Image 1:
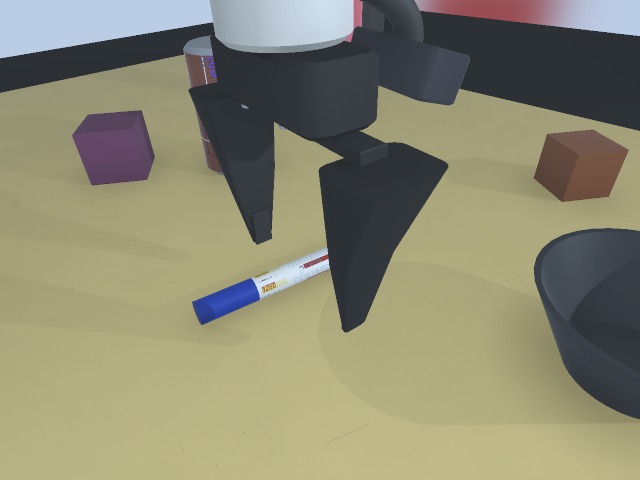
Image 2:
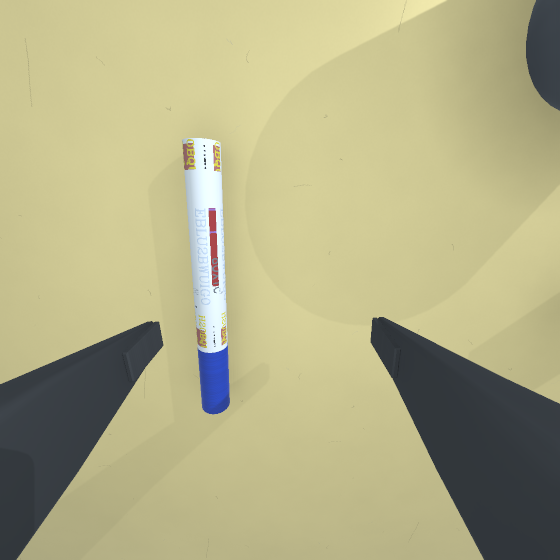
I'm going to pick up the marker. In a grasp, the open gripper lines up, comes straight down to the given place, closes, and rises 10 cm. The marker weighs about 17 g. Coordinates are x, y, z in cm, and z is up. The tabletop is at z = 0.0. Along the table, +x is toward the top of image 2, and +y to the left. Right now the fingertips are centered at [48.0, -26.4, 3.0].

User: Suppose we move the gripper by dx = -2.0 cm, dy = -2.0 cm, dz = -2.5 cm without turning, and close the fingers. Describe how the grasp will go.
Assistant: A finger hits the marker on the way in.

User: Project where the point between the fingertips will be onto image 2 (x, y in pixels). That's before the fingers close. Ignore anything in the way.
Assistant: [304, 341]

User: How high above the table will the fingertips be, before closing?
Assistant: 0.5 cm
